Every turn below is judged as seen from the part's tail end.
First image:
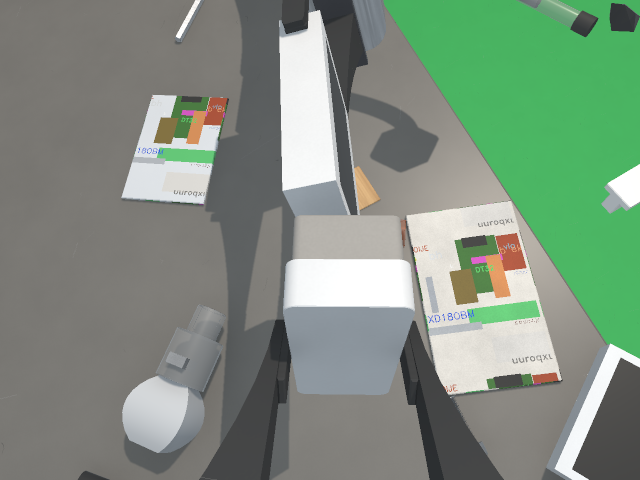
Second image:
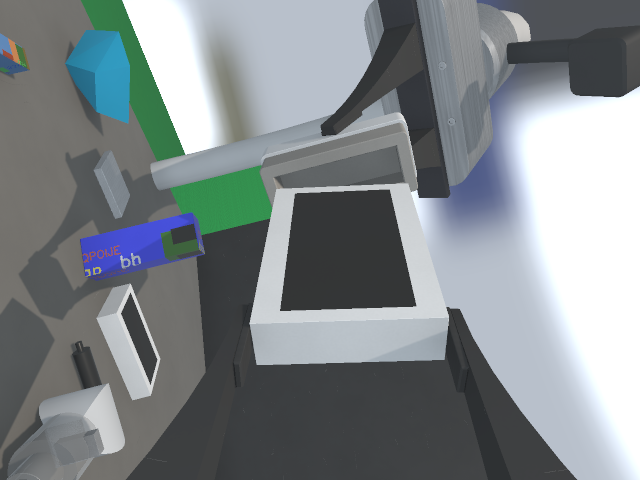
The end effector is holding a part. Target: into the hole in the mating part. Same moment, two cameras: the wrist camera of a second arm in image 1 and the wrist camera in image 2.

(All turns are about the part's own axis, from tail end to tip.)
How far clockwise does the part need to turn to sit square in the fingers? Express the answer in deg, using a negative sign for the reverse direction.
3
